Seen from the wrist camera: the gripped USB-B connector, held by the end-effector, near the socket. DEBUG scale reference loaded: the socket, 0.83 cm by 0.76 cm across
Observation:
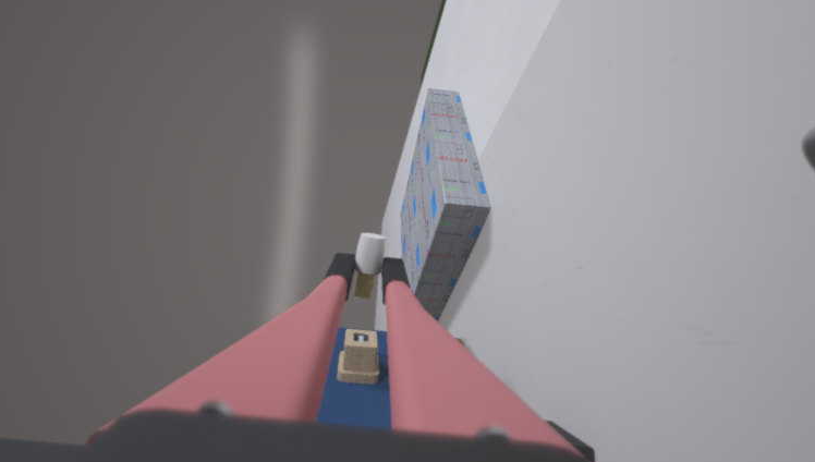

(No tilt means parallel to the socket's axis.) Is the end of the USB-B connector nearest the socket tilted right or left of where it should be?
left

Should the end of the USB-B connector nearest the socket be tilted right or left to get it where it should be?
right

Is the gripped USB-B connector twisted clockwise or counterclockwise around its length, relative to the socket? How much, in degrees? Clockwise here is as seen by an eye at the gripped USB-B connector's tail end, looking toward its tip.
Unclear from this view: somewhere between 31 degrees clockwise and 0 degrees. A closer look or another angle would help.

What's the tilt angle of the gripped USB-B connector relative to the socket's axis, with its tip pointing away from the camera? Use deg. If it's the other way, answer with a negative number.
-1

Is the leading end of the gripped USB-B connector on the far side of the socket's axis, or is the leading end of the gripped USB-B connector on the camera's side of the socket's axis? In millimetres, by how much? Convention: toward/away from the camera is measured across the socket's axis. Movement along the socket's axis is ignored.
1 mm to the camera's side
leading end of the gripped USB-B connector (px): [363, 295]
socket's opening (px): [361, 337]
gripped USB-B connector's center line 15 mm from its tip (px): [368, 264]
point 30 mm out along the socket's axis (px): [367, 278]
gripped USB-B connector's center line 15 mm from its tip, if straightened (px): [366, 264]
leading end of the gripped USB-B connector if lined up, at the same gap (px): [365, 295]
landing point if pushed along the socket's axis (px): [359, 337]
